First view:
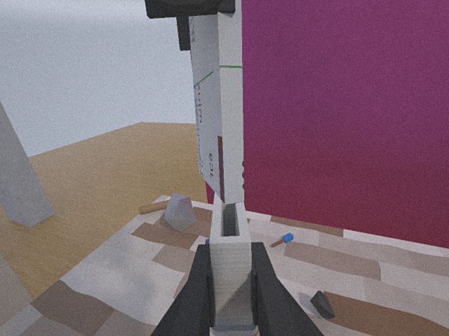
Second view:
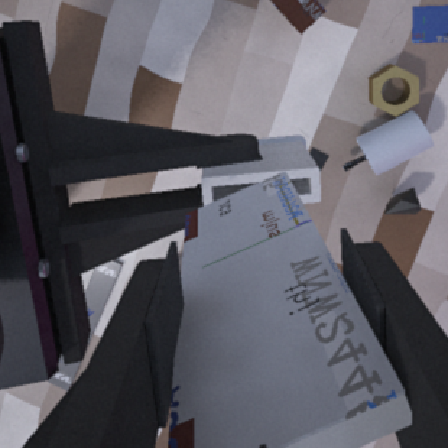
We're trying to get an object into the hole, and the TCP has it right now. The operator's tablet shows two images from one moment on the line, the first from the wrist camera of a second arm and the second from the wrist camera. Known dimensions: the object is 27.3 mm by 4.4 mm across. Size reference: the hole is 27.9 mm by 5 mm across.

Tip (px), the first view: [217, 184]
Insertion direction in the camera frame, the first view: [0.05, 0.96, 0.29]
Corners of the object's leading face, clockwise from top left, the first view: [199, 173], [212, 172], [244, 202], [224, 205]

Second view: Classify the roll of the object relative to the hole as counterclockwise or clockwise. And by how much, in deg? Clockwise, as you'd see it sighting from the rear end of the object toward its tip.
Counterclockwise, 18 deg

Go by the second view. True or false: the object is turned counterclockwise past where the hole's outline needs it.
True
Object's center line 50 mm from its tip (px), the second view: [269, 347]
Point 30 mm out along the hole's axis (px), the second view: [274, 245]

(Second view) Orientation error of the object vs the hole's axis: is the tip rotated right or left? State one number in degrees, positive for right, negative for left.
-3

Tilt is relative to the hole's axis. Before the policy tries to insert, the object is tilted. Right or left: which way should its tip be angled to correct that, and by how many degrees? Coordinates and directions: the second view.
Right, 3 degrees
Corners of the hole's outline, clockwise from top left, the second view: [211, 186], [310, 177], [311, 194], [213, 203]
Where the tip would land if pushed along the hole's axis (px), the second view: [237, 182]

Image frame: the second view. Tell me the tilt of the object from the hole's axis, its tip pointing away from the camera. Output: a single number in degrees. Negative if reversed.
-1

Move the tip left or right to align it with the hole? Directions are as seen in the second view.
Right

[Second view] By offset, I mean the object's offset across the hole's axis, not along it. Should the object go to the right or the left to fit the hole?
It should go to the right.
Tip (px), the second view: [239, 199]

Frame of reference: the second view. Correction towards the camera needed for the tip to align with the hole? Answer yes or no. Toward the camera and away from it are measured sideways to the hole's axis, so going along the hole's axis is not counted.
No

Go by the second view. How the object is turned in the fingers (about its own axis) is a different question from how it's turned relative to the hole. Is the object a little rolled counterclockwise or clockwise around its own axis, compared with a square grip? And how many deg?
Counterclockwise, 18 deg
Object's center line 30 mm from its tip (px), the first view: [211, 65]
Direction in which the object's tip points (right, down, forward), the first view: [0.04, 0.97, 0.24]
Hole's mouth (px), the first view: [228, 210]
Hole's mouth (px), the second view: [261, 190]
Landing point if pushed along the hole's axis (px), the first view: [219, 221]
